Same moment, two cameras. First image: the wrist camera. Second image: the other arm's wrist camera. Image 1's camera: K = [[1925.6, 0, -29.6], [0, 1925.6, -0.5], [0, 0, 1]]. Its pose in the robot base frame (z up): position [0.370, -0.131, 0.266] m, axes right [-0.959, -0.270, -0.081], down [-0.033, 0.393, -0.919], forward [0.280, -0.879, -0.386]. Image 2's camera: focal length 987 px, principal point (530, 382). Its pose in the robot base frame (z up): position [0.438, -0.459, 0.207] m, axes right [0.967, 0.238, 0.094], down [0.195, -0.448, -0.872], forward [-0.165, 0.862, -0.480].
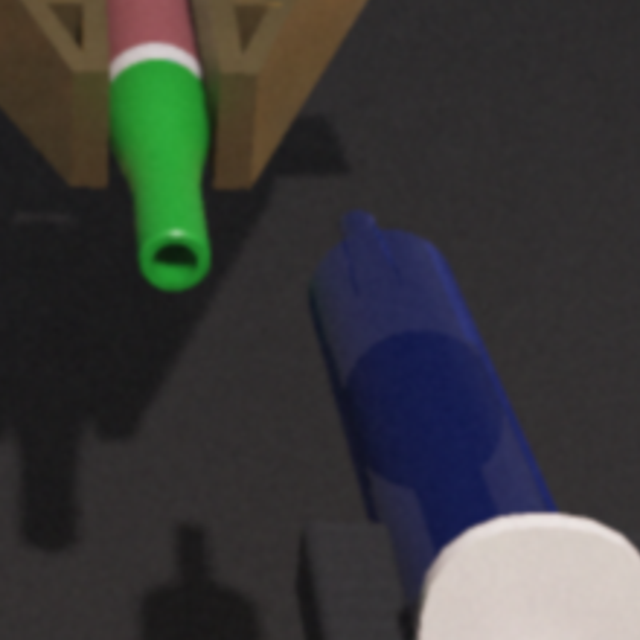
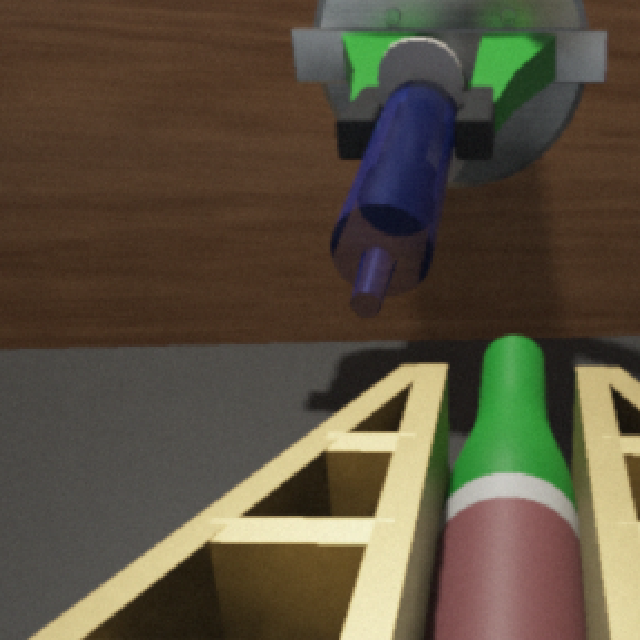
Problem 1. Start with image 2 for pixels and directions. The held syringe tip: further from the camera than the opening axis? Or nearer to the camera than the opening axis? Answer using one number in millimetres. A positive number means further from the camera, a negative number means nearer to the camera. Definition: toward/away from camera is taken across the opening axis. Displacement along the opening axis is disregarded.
-3
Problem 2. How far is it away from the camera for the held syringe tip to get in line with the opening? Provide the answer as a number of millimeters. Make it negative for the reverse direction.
3
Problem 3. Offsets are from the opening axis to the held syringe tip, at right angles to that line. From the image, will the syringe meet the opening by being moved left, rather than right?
No
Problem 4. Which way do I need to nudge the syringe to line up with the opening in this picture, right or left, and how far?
Right, 22 mm
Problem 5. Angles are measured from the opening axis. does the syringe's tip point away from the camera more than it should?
yes
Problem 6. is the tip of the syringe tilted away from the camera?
yes
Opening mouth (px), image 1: (174, 262)
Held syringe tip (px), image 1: (356, 226)
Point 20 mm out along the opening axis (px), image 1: (186, 357)
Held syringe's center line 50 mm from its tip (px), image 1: (437, 451)
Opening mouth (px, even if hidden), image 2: (513, 362)
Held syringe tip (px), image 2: (365, 305)
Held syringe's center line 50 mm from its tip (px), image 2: (403, 176)
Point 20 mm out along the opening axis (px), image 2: (515, 308)
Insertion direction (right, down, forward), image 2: [0.00, 0.45, -0.89]
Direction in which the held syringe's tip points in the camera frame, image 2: [0.00, 0.55, -0.84]
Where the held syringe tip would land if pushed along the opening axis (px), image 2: (362, 313)
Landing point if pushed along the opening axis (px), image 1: (352, 213)
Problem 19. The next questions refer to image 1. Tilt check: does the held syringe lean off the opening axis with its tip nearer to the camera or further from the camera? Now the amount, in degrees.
Further, 6 degrees
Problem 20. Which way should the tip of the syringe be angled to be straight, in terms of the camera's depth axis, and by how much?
Toward the camera, 6°
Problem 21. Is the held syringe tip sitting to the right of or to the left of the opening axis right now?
Right
